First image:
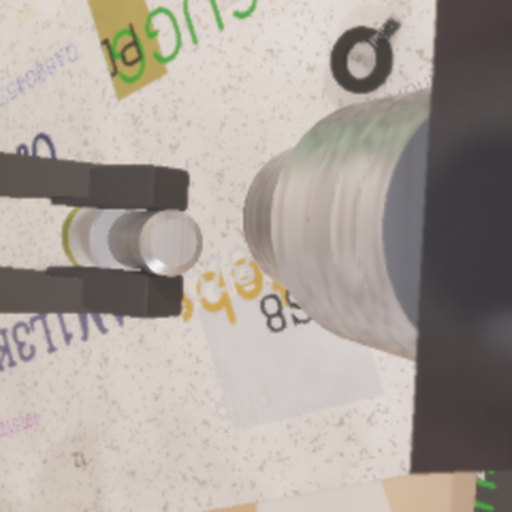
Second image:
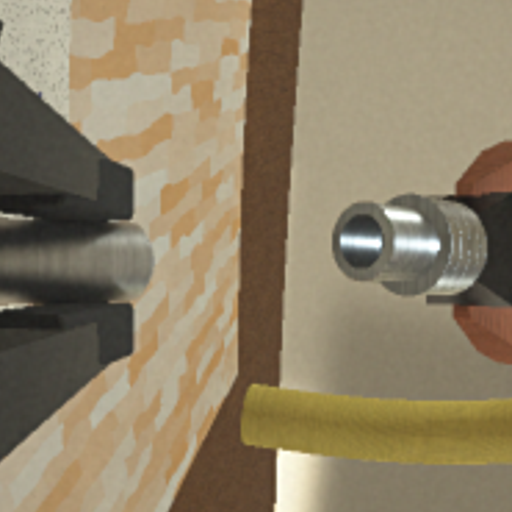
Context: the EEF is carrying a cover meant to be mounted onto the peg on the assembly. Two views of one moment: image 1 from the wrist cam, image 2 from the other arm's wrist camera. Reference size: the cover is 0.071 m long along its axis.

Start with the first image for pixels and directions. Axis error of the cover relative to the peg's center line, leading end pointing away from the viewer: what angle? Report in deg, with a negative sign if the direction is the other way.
+1

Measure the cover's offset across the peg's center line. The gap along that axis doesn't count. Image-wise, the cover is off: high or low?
High

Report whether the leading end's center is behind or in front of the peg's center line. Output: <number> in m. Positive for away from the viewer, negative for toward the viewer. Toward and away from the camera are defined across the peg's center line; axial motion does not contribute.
0.0000
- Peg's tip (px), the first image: x=174, y=243
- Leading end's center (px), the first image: x=311, y=218
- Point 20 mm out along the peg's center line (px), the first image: x=205, y=245
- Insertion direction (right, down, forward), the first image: [-0.35, 0.02, 0.94]
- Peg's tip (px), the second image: x=139, y=261
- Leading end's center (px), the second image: x=361, y=241
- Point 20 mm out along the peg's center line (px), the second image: x=222, y=261
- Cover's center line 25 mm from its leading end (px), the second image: x=415, y=245
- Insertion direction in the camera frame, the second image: [-0.62, 0.00, -0.78]
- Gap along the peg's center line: 0.0658 m
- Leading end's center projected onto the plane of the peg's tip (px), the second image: x=139, y=233
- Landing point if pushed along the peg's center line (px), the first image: x=175, y=218
